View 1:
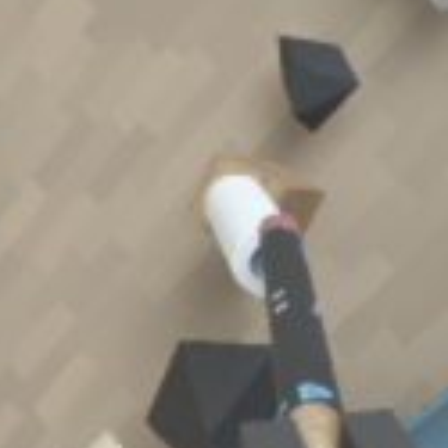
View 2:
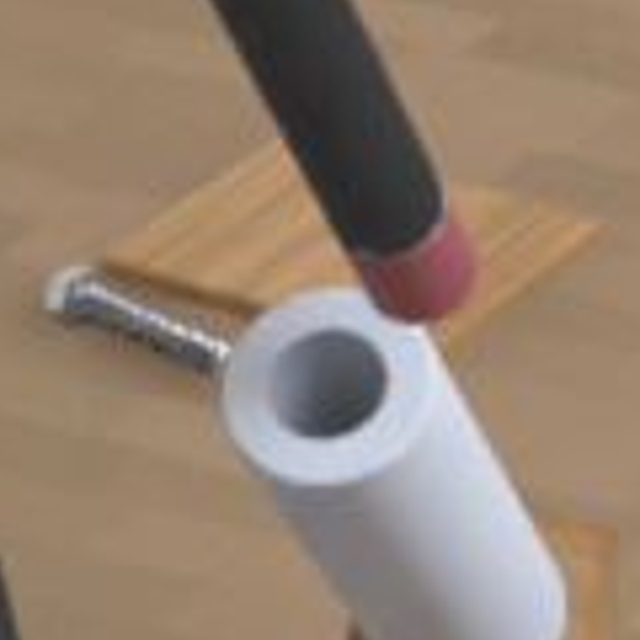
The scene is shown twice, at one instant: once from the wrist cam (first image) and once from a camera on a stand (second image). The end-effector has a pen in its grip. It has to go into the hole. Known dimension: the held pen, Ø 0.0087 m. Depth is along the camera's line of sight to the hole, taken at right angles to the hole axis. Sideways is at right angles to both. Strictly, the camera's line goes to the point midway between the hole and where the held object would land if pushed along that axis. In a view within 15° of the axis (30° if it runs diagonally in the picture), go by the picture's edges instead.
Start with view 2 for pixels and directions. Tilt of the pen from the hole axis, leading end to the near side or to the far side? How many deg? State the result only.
Near side, 8°
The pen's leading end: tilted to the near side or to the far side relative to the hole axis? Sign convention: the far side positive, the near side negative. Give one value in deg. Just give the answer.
-8
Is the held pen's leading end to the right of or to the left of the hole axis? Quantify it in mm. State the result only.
Right, 10.3 mm
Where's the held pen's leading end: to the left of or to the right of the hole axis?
Right
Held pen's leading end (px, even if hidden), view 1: (277, 231)
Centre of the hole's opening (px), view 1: (269, 262)
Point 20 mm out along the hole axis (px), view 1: (287, 293)
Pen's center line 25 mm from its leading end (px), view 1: (285, 270)
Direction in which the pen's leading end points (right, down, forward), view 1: [0.13, -0.46, 0.88]
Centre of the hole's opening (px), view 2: (327, 384)
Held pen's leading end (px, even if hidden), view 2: (425, 283)
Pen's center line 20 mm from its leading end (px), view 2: (350, 135)
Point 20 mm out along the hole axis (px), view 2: (258, 273)
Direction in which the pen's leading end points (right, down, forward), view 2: [0.07, 0.50, 0.86]
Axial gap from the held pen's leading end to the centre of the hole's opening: 9.8 mm
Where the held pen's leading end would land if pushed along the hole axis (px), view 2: (454, 336)
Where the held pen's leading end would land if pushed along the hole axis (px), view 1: (269, 218)
